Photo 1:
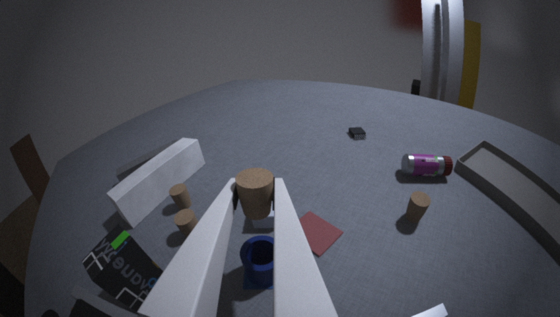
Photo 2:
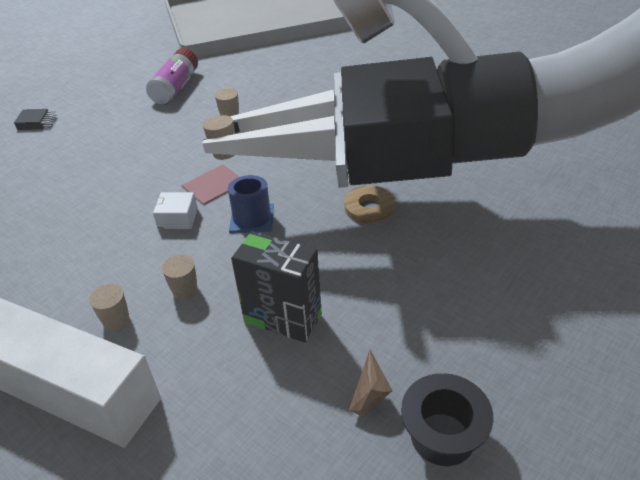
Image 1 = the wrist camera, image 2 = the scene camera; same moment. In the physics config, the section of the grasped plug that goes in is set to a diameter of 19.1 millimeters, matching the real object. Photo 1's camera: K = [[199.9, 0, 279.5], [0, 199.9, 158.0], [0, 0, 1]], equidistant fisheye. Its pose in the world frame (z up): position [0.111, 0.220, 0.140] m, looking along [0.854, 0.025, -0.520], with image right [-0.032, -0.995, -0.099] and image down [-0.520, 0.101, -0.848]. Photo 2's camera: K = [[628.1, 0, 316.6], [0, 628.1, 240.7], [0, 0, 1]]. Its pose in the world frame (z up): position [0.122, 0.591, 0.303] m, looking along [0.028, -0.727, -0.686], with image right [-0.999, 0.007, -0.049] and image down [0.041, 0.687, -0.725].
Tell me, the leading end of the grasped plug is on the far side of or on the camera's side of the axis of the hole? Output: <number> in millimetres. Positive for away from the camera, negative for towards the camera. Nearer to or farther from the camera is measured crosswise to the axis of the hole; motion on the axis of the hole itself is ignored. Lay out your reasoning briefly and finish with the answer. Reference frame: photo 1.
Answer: Photo 1: leading end at [257, 210], hole at [261, 252]
Photo 2: leading end at [225, 153], hole at [247, 186]
Let g be the gap along the axis, d the offset away from photo 1's camera, and s the offset to the right in photo 1
s ≈ 1.6 mm
In photo 1 it looks 24.7 mm out along the axis: 0.54 g + 0.84 d - 0.01 s = 24.7
In photo 2 it looks 23.7 mm out along the axis: 0.83 g + 0.55 s = 23.7
Solving: g = 27.5 mm, d = 11.7 mm
So: 11.7
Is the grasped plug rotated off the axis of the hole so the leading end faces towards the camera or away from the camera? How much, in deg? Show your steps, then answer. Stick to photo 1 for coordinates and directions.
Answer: Leading end at [257, 210]
20 mm back along its center line: [254, 182]
If it were straight, that would be at [253, 184]
The difference has a component of 1.5 px away from the camera
At about 1.16 px/mm, that's 1.5 / 1.16 = 1.3 mm
Its back end leans asin(1.3 / 20) = 4° that way, so its leading end points towards the camera
So: 4° towards
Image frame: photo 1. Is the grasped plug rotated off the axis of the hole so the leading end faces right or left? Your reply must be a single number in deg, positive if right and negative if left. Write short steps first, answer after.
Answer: Leading end at [257, 210]
20 mm back along its center line: [254, 182]
If it were straight, that would be at [253, 184]
The difference has a component of 1.4 px right
At about 1.88 px/mm, that's 1.4 / 1.88 = 0.7 mm
Its back end leans asin(0.7 / 20) = 2° that way, so its leading end points left
So: -2
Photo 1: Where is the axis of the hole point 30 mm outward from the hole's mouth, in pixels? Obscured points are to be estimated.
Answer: [256, 223]
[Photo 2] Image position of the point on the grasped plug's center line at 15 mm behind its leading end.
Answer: [220, 134]
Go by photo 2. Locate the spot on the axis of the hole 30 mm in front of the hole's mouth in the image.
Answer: [242, 149]
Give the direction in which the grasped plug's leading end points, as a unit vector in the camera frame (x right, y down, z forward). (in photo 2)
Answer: [0.12, 0.79, 0.61]
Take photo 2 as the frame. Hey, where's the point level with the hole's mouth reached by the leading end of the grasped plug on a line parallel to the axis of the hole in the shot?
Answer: [230, 187]
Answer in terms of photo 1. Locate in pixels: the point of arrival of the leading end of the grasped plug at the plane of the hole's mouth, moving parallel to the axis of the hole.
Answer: [261, 237]
